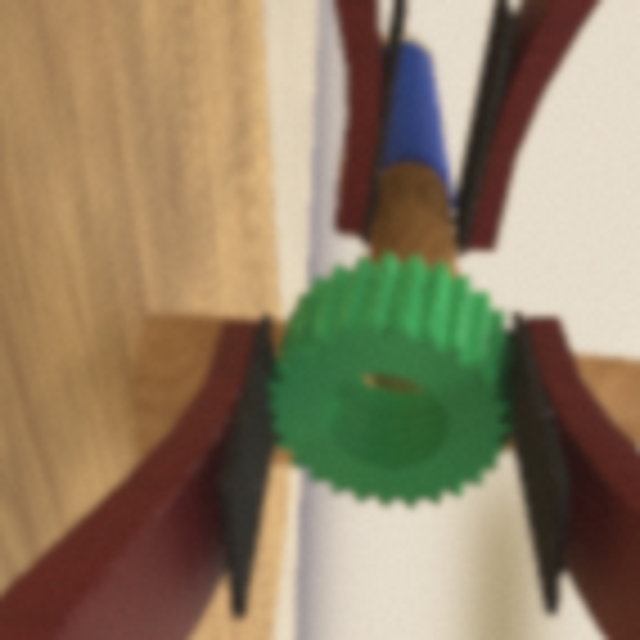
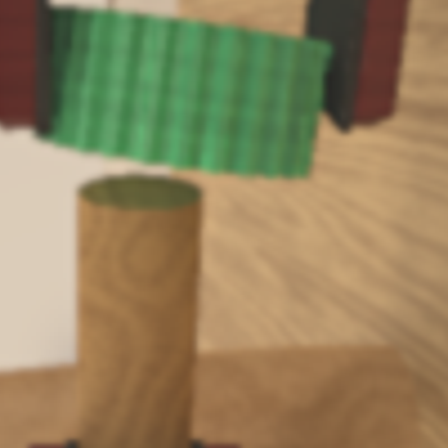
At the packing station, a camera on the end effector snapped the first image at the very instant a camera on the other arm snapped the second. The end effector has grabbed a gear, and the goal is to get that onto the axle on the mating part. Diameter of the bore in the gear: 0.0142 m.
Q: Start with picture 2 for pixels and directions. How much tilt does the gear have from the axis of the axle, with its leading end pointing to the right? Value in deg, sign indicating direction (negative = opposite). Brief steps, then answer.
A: Leading end at (171, 153)
10 mm back along its center line: (185, 55)
If it were straight, that would be at (174, 56)
The difference has a component of 11.1 px to the right
At about 10.18 px/mm, that's 11.1 / 10.18 = 1.1 mm
Its back end leans asin(1.1 / 10) = 6° that way, so its leading end points to the left
So: -6

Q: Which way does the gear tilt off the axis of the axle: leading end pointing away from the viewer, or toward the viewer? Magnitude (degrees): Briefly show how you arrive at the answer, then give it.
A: If it were straight, the gear would be seen about 75° from end-on
It's seen about 84° from end-on
Its back end leans 84 - 75 = 9° away from the viewer, so its leading end points toward the viewer
So: 9° toward

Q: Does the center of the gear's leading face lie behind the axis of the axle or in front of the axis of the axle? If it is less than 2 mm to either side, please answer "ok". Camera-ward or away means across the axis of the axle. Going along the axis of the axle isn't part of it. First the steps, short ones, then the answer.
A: Picture 2: leading end at (171, 153), axle at (140, 191)
Picture 1: leading end at (400, 348), axle at (417, 359)
Let g be the gap along the axis, d the offset away from picture 2's camera, and s the offset to the right in picture 2
s ≈ 3.1 mm
In picture 2 it looks 4.0 mm out along the axis: 0.95 g + 0.3 d = 4.0
In picture 1 it looks -1.5 mm out along the axis: 0.52 g + 0.83 d - 0.19 s = -1.5
Solving: g = 5.7 mm, d = -4.7 mm
So: in front
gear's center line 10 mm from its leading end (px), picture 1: (390, 402)
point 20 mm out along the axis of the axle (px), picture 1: (422, 450)
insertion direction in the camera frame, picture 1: [0.02, -0.53, 0.85]
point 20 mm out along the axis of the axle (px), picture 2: (145, 5)
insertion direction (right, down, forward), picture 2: [-0.02, 0.84, 0.54]
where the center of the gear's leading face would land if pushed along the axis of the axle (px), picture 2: (169, 205)
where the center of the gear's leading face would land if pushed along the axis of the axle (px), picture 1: (400, 326)

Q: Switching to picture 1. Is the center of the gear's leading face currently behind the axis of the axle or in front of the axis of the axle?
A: in front

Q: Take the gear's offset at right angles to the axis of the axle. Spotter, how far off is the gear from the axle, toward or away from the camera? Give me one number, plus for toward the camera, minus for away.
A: +5.1 mm
